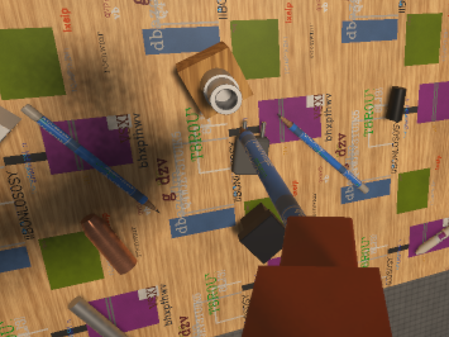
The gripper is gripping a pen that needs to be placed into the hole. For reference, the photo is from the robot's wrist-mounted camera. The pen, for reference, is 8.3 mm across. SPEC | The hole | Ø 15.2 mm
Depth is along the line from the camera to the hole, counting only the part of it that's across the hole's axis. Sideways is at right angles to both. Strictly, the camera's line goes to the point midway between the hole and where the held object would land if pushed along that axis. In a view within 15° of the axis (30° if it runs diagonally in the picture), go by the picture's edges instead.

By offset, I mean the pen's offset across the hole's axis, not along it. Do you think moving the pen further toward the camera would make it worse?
Yes
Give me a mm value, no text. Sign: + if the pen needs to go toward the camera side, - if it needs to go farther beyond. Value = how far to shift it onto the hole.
-2.2
